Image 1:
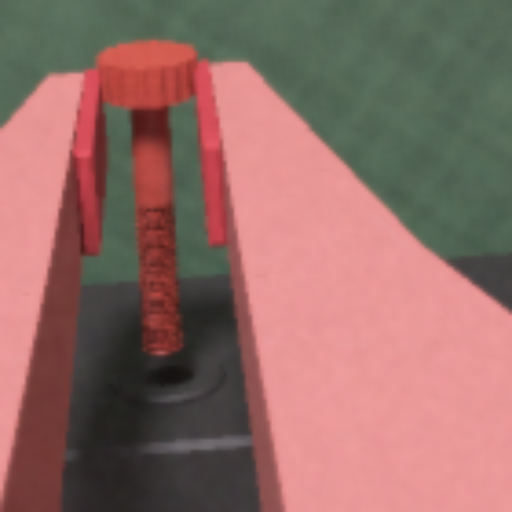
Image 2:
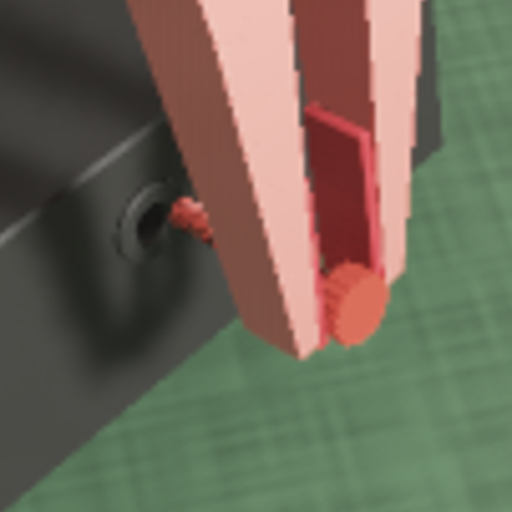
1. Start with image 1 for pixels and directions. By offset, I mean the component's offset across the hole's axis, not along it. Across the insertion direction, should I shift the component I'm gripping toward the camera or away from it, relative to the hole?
I should shift it away from the camera.
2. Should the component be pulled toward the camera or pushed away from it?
pushed
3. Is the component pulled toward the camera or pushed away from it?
pulled
